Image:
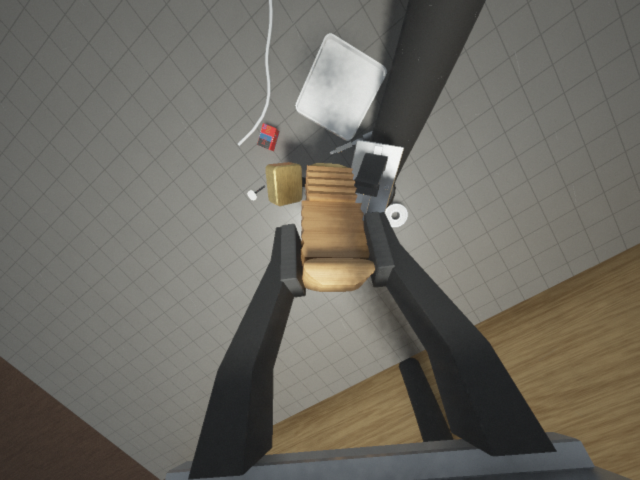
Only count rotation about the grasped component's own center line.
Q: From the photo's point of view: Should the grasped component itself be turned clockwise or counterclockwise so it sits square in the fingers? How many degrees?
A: counterclockwise, 13 deg
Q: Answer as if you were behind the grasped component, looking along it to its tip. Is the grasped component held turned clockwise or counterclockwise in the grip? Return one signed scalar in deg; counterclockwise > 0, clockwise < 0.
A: -13
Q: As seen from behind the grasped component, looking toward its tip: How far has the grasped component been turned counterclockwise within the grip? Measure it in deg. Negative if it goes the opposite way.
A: -13
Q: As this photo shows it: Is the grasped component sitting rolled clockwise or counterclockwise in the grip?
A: clockwise
